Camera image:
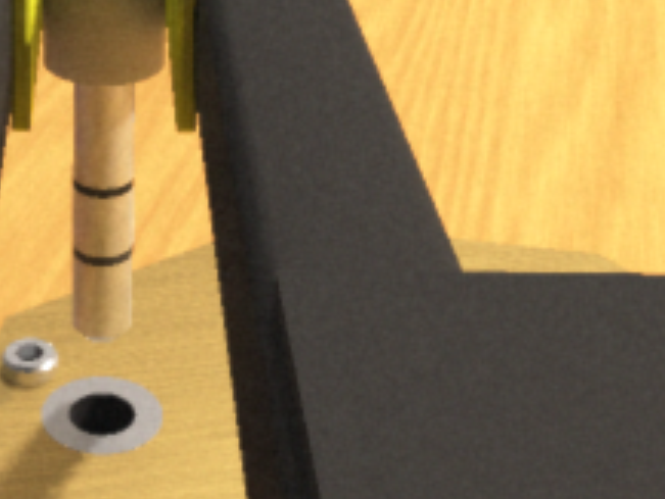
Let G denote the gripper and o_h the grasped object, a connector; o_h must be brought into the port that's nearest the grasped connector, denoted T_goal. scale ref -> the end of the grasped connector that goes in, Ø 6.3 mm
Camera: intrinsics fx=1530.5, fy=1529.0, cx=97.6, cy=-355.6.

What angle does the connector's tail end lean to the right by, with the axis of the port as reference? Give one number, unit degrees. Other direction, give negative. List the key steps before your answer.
Bottom at (101, 329)
30 mm back along its center line: (104, 60)
If it were straight, that would be at (104, 60)
The difference has a component of 0.0 px to the right
At about 9.67 px/mm, that's 0.0 / 9.67 = 0.0 mm
Its tail end leans asin(0.0 / 30) = 0° that way
Answer: 0
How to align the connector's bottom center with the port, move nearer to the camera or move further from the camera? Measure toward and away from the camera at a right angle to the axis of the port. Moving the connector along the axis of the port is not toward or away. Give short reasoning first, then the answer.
Bottom at (101, 329), port at (102, 414)
Gap along the axis ≈ 7.5 mm
Pushed straight in, it lands at (101, 394)
Its miss has a component of 19.7 px further from the camera
Scale that way ≈ 5.96 px/mm
Offset = 19.7 / 5.96 = 3.3 mm
Answer: Nearer
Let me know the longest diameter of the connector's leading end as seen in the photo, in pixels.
42 px
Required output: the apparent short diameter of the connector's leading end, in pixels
24 px
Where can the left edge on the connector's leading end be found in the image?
(80, 329)
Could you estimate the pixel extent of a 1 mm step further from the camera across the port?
6.1
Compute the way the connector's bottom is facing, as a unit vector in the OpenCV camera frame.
[-0.01, 0.99, 0.14]
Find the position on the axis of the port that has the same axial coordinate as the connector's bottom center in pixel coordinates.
(102, 348)
